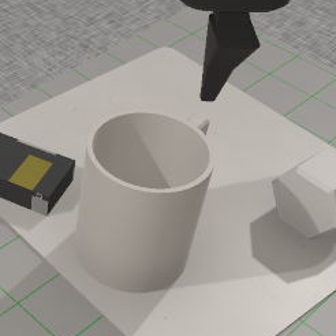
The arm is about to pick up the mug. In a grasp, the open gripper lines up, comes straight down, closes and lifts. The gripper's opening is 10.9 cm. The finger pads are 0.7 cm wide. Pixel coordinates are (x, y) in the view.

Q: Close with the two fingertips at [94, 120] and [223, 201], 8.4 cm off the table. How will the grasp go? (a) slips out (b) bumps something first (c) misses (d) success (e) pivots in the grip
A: d
